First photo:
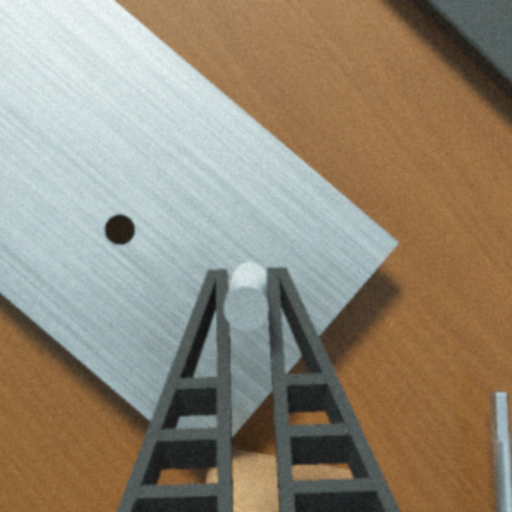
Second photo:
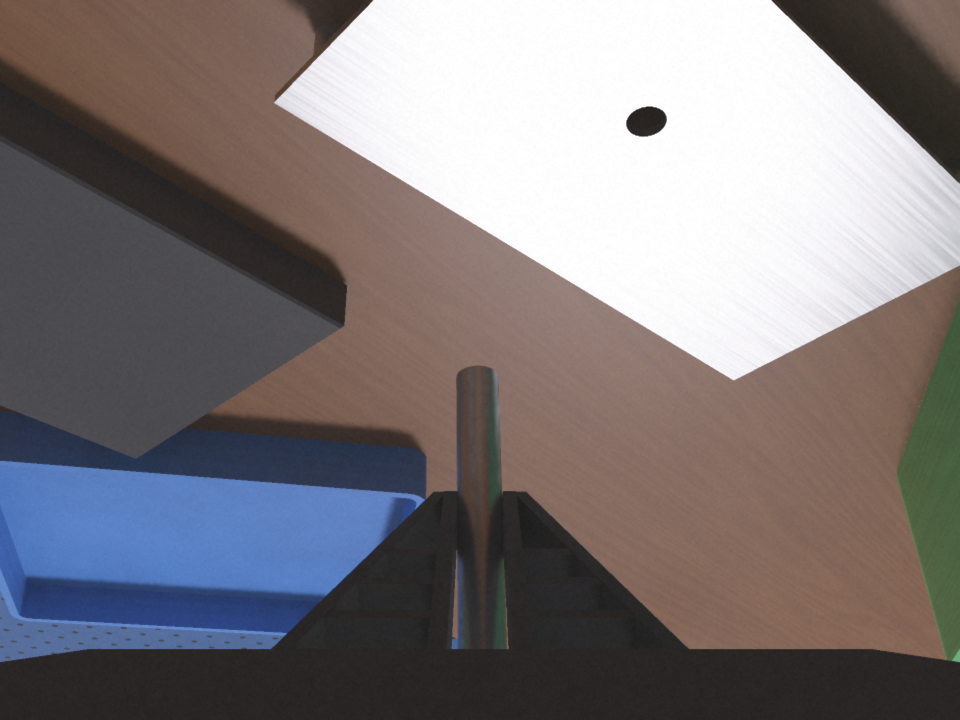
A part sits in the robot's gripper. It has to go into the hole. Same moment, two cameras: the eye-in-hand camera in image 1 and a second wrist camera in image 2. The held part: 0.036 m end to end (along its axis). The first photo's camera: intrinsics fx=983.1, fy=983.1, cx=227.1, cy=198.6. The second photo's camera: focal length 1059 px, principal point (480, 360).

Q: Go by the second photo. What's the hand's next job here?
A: Move the part 26.3 mm to the right and 9.8 mm away from the viewer. Then guide it straight in.
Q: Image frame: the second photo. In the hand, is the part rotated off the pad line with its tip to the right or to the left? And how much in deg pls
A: Left, 1.0°
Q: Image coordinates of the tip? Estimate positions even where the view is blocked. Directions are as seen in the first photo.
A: (249, 279)
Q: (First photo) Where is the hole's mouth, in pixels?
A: (119, 229)
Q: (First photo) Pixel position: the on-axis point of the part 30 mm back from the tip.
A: (246, 302)
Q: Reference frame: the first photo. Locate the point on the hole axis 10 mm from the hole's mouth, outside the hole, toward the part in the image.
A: (112, 232)
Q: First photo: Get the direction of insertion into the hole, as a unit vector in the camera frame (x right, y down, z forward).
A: [0.03, -0.01, 1.00]
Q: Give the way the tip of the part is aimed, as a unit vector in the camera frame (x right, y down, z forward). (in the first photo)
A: [0.03, -0.01, 1.00]
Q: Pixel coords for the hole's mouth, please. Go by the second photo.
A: (646, 121)
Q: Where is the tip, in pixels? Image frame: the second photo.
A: (477, 377)
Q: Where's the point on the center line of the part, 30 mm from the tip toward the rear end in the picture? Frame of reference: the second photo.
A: (481, 608)
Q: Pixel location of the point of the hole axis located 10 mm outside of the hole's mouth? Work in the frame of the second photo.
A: (653, 167)
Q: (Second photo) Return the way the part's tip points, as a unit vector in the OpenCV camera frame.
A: [-0.02, -0.82, 0.57]
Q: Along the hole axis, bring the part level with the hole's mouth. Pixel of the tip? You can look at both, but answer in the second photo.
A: (472, 92)
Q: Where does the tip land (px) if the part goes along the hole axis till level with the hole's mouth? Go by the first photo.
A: (252, 255)
